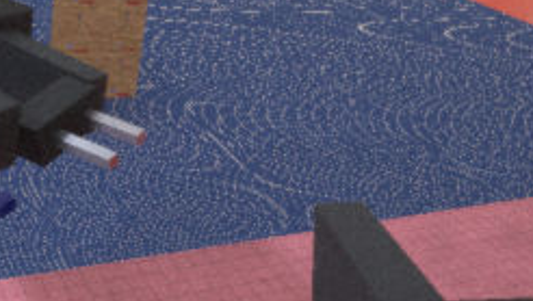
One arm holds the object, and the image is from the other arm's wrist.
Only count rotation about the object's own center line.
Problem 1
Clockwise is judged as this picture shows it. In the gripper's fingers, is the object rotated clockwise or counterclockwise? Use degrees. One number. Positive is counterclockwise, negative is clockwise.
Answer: 15.9

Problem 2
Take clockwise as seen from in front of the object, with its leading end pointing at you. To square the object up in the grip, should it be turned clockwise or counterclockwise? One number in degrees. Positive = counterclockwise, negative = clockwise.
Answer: -15.9

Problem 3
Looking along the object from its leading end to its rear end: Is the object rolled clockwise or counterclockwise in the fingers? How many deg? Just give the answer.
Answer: 15.9 degrees counterclockwise
